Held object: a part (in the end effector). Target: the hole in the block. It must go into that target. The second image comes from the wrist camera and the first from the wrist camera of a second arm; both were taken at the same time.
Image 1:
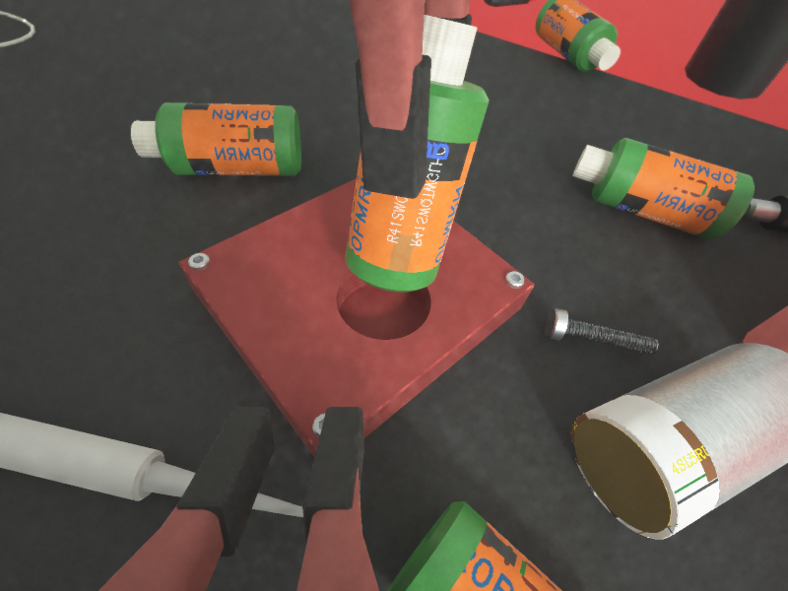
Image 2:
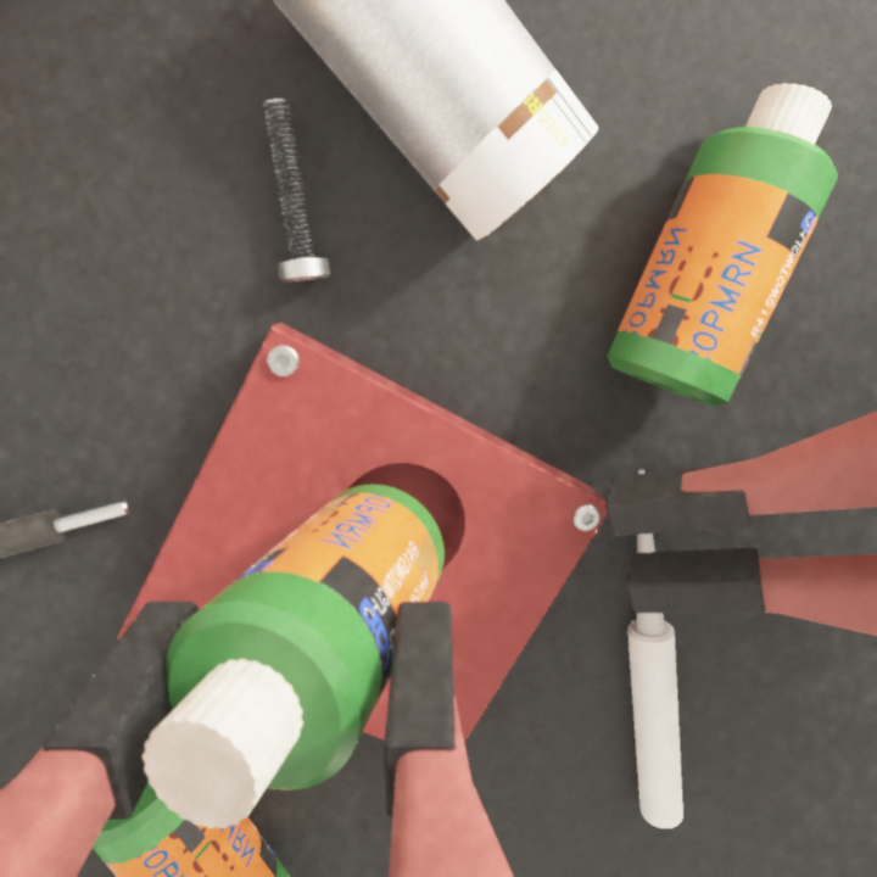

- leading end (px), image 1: (390, 269)
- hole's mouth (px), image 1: (384, 298)
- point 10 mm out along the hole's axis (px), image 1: (385, 280)
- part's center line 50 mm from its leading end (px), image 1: (427, 104)
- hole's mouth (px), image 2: (400, 525)
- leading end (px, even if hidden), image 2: (381, 544)
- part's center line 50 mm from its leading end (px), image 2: (273, 680)
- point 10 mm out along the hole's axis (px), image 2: (403, 542)
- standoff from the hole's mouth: 9.9 mm
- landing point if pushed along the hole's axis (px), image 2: (380, 528)
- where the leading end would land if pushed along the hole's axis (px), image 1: (388, 287)
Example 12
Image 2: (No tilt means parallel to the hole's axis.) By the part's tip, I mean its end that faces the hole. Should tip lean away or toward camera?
toward
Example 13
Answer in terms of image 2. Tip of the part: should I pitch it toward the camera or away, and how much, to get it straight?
Toward, 2°
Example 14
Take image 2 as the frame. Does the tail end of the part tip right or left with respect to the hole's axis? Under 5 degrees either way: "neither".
left
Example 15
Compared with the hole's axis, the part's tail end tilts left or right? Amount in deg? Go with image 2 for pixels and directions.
left, 20 degrees
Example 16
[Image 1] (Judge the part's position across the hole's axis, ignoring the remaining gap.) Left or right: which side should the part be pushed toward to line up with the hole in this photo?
left
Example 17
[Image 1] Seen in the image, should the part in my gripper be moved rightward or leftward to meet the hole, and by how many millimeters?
Leftward, 1.0 mm
